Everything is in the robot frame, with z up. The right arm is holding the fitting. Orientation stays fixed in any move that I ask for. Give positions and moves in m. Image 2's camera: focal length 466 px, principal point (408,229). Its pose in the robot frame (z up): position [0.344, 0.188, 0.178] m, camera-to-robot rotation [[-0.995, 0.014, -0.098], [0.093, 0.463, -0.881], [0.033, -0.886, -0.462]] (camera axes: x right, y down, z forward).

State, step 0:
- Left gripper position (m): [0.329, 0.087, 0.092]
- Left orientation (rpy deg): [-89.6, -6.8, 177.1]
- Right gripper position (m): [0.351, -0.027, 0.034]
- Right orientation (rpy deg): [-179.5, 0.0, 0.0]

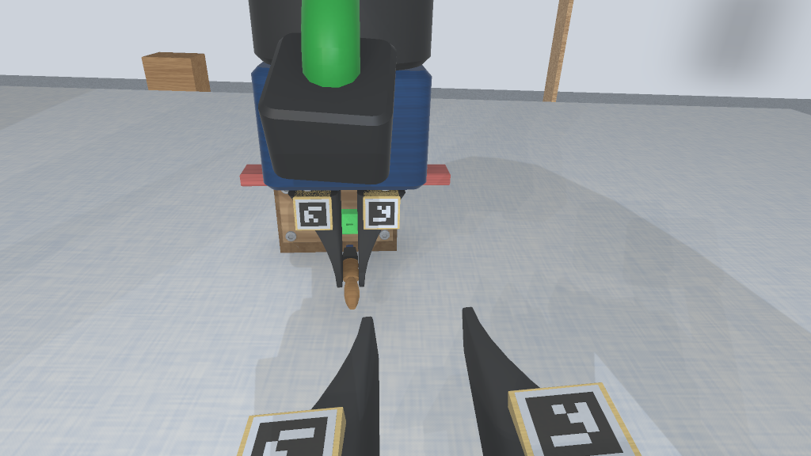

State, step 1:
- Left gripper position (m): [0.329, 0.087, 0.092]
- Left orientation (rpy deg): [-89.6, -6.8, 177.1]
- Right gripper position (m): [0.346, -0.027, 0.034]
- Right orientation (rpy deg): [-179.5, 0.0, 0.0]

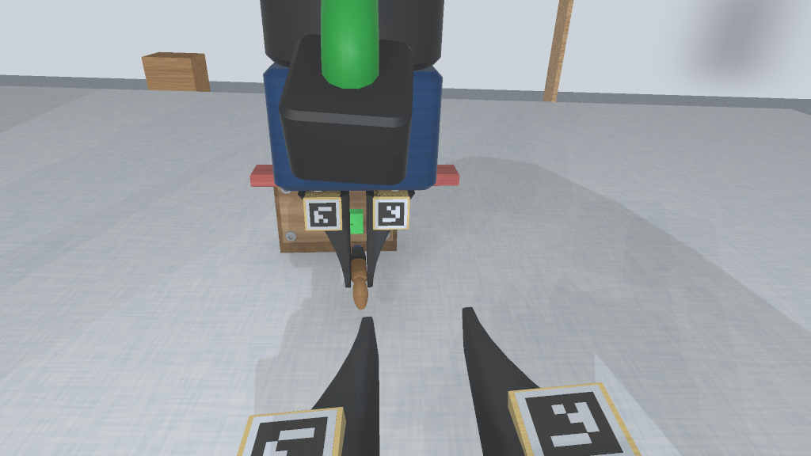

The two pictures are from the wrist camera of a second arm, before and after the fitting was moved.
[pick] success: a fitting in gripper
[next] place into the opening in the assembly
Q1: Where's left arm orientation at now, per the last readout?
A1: [-89.6, -6.8, 177.1]

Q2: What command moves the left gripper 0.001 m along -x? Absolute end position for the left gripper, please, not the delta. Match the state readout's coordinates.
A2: [0.328, 0.087, 0.092]
